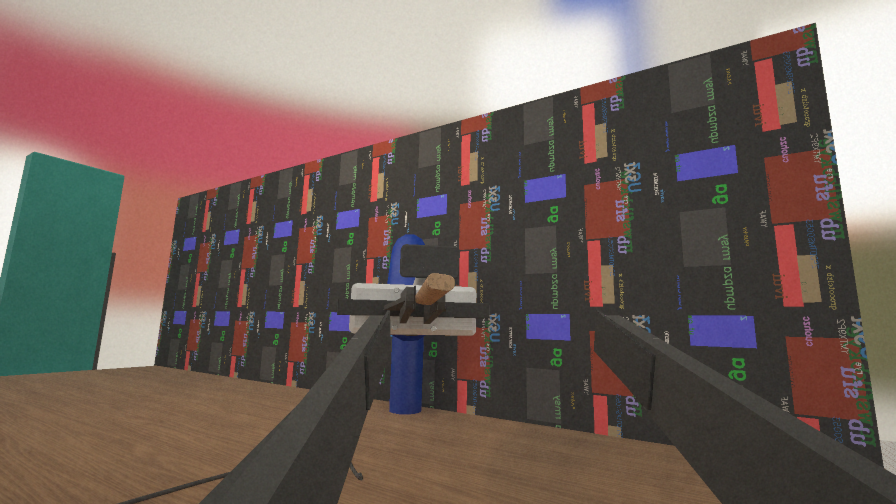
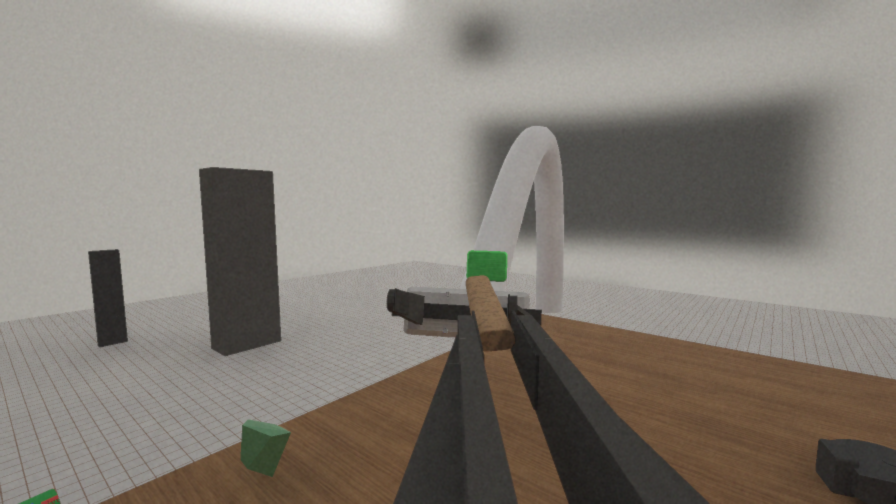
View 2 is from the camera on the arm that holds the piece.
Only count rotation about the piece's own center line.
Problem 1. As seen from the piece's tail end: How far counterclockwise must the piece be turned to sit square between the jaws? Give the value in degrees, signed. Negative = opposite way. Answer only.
-5.7

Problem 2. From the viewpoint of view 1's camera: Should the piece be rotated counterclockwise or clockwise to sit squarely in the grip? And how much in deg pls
5.7 degrees counterclockwise
